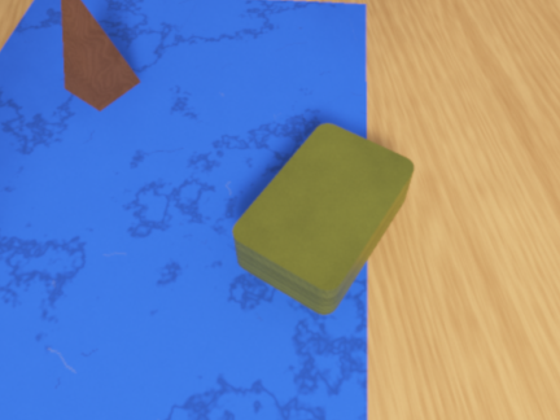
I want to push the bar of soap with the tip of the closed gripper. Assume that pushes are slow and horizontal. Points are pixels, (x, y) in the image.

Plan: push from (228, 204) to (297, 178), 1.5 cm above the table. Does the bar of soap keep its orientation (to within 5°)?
No.
